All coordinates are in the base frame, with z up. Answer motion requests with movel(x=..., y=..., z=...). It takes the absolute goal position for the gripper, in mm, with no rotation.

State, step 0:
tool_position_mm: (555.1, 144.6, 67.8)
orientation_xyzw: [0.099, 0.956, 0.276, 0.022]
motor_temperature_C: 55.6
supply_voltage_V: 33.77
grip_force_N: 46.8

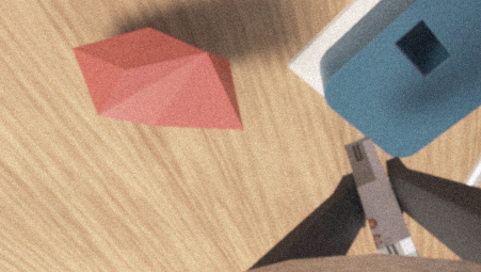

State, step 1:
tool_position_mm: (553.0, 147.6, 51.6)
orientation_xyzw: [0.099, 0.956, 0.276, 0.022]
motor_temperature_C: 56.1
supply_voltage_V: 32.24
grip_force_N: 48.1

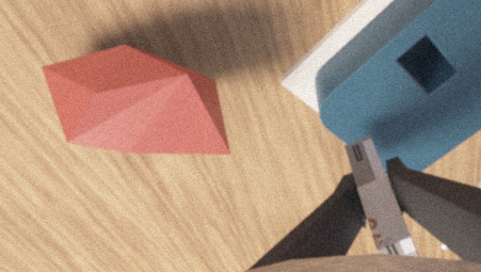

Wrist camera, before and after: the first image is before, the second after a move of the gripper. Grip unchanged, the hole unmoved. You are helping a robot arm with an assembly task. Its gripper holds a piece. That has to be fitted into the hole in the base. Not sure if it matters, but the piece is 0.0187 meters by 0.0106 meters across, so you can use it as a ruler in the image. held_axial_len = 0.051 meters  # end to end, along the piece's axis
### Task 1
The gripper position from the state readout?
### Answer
(553.0, 147.6, 51.6)
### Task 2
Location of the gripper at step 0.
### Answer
(555.1, 144.6, 67.8)
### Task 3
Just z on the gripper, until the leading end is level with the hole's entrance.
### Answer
movel(x=553.0, y=147.6, z=42.0)
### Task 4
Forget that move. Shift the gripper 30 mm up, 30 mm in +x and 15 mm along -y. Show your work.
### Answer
Now at (553.0, 147.6, 51.6)
Move by (30.0, -15.0, 30.0)
x: 553.0 + 30.0 = 583.0
y: 147.6 - 15.0 = 132.6
z: 51.6 + 30.0 = 81.6
Final answer: movel(x=583.0, y=132.6, z=81.6)
